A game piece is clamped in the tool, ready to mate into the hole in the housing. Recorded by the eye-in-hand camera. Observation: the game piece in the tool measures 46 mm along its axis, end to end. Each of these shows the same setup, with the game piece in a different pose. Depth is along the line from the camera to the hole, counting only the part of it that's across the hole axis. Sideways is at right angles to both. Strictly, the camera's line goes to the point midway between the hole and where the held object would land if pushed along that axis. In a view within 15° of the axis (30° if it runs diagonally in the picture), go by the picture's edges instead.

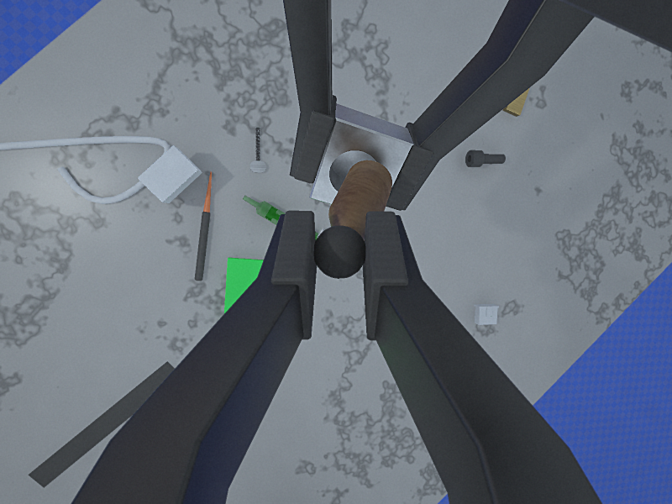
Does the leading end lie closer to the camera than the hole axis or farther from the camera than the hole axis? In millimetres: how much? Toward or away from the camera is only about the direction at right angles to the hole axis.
1 mm farther
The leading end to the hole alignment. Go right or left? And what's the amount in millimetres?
5 mm left
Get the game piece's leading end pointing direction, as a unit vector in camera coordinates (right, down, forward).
[0.27, -0.63, 0.72]
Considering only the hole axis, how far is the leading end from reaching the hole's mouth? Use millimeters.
5 mm

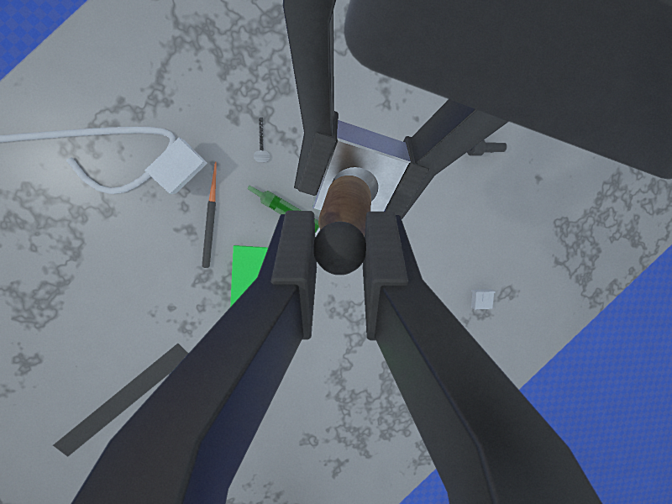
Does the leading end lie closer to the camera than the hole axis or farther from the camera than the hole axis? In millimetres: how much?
2 mm closer
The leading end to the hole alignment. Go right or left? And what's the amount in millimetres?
2 mm right
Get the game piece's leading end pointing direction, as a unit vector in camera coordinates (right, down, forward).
[0.09, -0.49, 0.87]
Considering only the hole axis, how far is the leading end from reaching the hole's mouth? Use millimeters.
8 mm

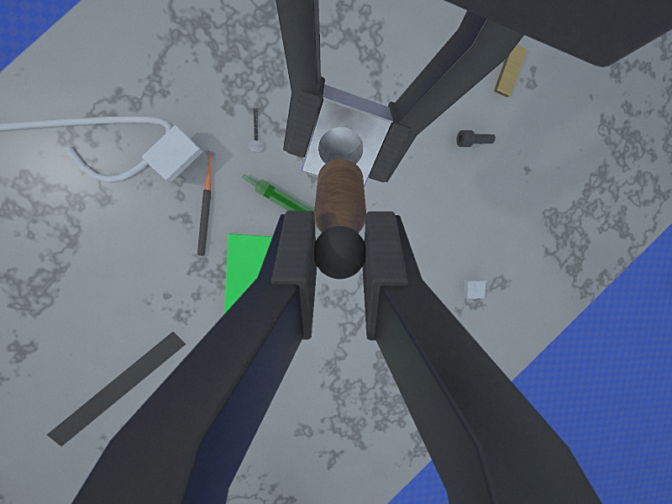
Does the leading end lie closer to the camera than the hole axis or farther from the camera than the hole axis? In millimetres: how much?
0 mm
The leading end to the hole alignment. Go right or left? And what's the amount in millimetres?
0 mm
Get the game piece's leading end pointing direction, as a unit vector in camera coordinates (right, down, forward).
[0.01, -0.66, 0.76]
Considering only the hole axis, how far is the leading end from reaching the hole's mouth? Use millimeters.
24 mm

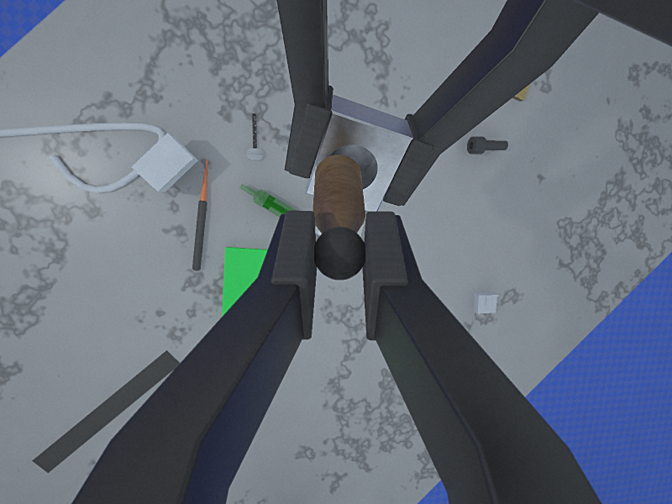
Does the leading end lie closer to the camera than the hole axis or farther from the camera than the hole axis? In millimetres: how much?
2 mm farther
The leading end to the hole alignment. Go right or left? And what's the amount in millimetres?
5 mm right
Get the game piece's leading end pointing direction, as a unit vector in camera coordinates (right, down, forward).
[-0.01, -0.69, 0.72]
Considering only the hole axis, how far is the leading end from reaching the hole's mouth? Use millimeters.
1 mm

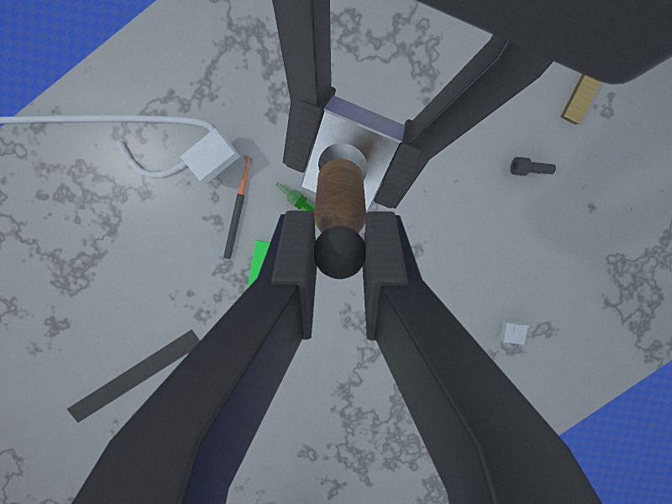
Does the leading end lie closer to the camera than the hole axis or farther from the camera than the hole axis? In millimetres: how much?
1 mm farther
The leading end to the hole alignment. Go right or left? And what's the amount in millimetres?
1 mm left
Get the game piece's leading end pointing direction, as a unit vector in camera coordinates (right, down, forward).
[0.01, -0.66, 0.76]
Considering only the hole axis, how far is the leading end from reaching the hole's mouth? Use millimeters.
6 mm

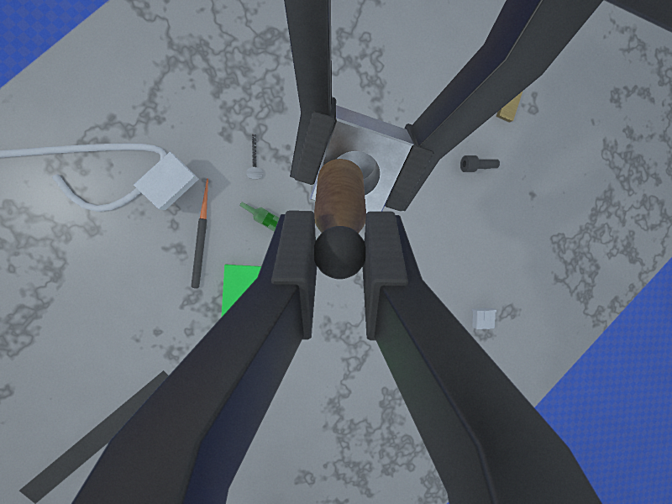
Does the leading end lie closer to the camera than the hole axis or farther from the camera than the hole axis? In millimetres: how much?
1 mm closer
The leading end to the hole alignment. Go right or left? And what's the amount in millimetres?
5 mm right
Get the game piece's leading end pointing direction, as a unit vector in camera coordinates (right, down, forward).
[0.01, -0.66, 0.76]
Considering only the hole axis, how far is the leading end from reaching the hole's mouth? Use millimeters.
3 mm

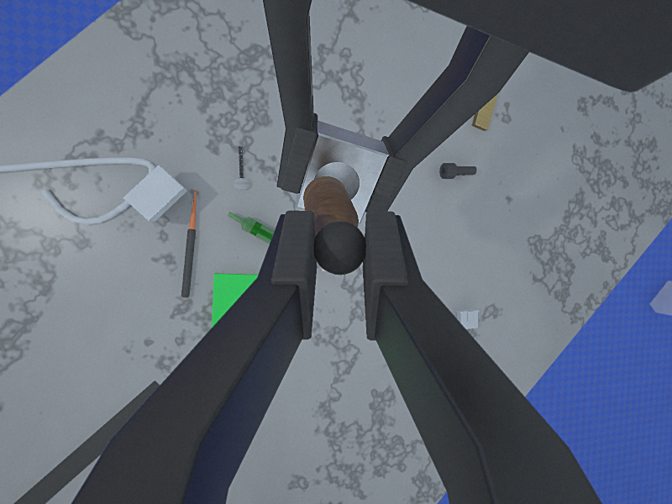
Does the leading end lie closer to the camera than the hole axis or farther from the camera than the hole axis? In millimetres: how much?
1 mm closer
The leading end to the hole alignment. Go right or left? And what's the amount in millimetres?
5 mm right
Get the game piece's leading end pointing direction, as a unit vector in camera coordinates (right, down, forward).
[-0.12, -0.48, 0.87]
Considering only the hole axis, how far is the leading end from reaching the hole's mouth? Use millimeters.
12 mm

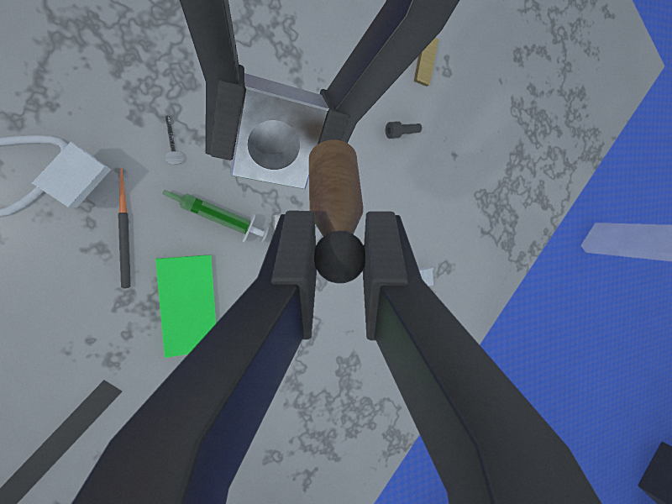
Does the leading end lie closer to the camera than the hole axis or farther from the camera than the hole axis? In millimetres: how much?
5 mm farther
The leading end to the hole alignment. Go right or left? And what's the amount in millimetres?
18 mm left
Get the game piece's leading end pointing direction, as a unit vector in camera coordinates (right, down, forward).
[-0.05, -0.83, 0.56]
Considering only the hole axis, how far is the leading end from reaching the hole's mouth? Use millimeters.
12 mm
